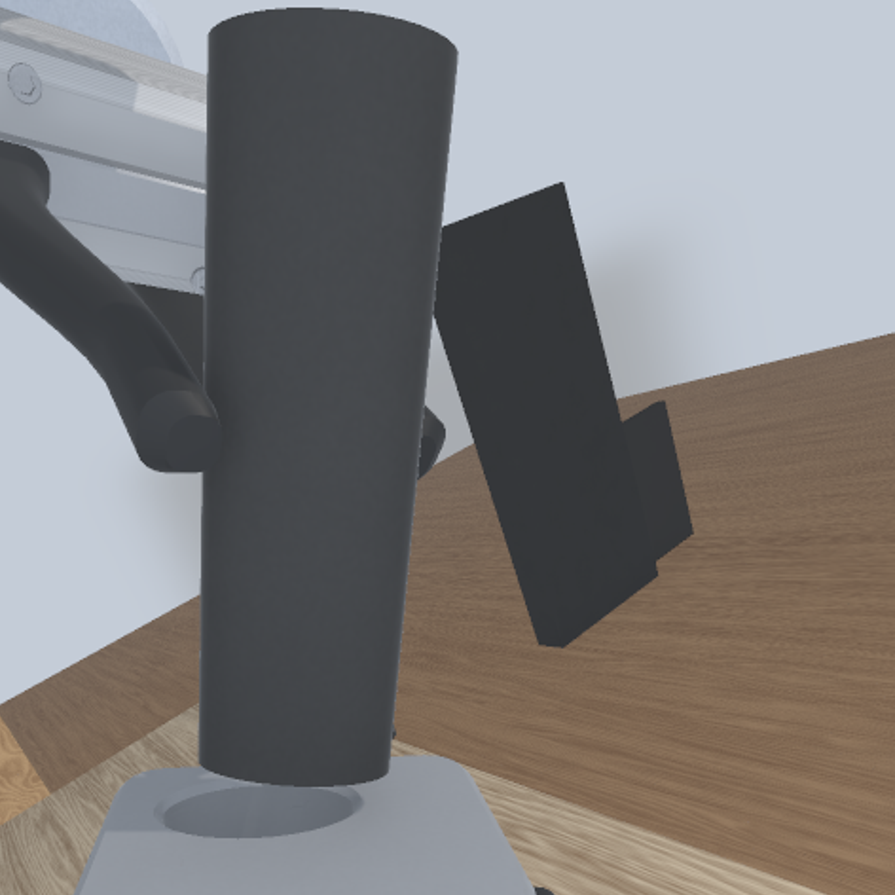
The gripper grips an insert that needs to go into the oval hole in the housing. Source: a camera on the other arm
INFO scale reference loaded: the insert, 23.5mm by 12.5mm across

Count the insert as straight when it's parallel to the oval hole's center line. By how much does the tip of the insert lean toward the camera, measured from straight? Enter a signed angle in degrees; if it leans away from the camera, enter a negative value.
3°

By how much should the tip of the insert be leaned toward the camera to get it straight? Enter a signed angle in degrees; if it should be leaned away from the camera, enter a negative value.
-3°

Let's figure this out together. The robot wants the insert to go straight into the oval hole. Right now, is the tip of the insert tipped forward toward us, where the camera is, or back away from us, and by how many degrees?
Forward toward us, 3 degrees.

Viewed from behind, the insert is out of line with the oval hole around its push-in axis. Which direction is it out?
Clockwise

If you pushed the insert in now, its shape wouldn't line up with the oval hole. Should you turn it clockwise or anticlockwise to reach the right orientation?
Turn it anticlockwise.

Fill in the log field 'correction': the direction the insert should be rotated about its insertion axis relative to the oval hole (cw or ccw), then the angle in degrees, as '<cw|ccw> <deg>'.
ccw 3

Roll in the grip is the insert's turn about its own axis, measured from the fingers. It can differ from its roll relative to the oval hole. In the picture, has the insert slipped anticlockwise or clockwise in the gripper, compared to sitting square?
clockwise

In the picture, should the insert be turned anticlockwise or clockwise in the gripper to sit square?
anticlockwise

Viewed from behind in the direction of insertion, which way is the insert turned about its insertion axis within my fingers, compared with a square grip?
Clockwise

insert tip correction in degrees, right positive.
5

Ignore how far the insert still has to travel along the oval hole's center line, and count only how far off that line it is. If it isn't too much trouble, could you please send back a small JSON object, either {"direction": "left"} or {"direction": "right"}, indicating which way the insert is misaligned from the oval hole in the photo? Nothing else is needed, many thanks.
{"direction": "right"}
